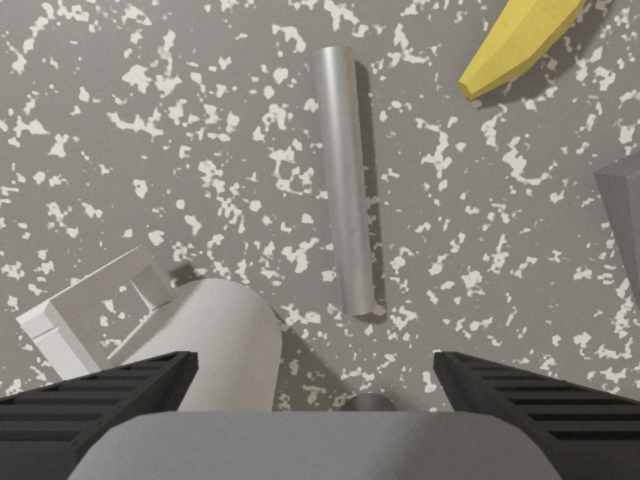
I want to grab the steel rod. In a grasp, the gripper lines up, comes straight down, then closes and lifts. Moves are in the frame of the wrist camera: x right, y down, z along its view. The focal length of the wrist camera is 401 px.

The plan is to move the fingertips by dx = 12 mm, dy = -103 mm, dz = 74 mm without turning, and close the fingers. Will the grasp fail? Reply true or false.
false

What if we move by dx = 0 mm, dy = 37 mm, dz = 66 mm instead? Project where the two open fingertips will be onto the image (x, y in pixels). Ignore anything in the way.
(246, 401) and (389, 401)

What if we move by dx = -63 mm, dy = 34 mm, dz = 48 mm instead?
(70, 413) and (230, 413)

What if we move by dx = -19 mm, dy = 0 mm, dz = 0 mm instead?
(123, 359) and (358, 360)

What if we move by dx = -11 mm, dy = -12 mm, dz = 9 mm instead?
(171, 306) and (386, 306)

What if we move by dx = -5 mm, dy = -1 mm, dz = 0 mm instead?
(179, 354) and (413, 354)

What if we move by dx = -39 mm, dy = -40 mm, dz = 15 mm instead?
(82, 207) and (287, 208)

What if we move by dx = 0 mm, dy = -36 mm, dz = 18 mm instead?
(216, 220) and (416, 221)
